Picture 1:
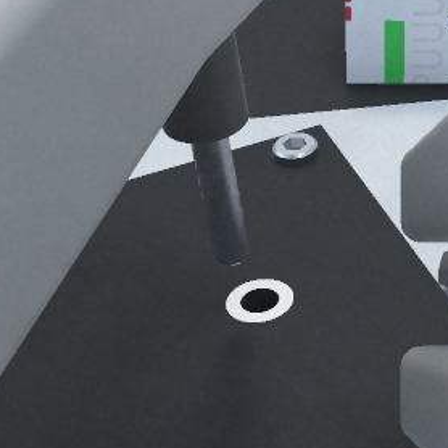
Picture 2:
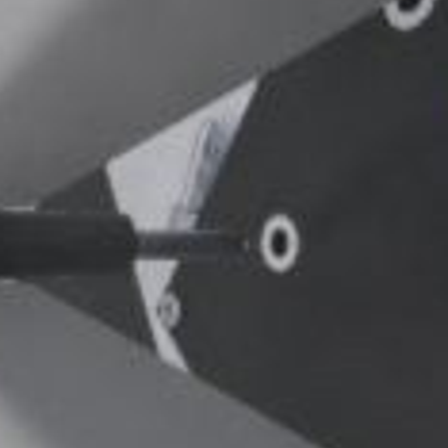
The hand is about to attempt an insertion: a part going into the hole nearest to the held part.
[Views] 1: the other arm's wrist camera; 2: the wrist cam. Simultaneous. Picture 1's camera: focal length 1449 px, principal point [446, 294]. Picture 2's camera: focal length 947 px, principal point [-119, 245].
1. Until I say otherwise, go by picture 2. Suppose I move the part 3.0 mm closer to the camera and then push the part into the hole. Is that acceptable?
No. That move goes the wrong way. Move the part 3.0 mm farther from the camera. Then guide it straight in.
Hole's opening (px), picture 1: [259, 300]
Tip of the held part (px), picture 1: [232, 257]
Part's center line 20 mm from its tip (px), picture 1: [202, 103]
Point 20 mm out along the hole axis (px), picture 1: [233, 156]
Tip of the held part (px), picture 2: [240, 245]
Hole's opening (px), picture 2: [279, 242]
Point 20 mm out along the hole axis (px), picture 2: [153, 242]
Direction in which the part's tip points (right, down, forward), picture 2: [0.97, 0.00, 0.22]
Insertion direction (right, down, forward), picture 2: [0.97, 0.00, 0.22]
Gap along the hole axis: 8.3 mm
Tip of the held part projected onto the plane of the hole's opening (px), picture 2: [292, 245]
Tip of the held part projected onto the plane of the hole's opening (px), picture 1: [243, 315]
